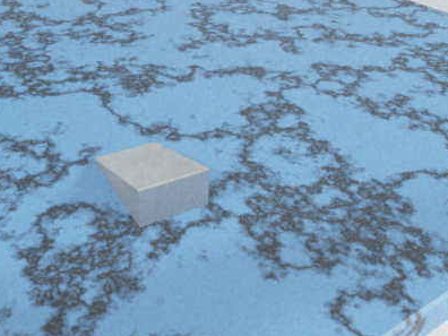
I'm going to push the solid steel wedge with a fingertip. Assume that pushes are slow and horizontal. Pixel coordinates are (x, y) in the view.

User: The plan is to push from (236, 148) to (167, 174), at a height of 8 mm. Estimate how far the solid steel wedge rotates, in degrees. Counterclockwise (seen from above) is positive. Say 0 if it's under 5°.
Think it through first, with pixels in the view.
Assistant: In the view, it goes mostly left.
The center of mass is at (154, 178).
The push's line passes through the center of mass.
Pushing left, through the center of mass, slides it with almost no turn.
Answer: 0
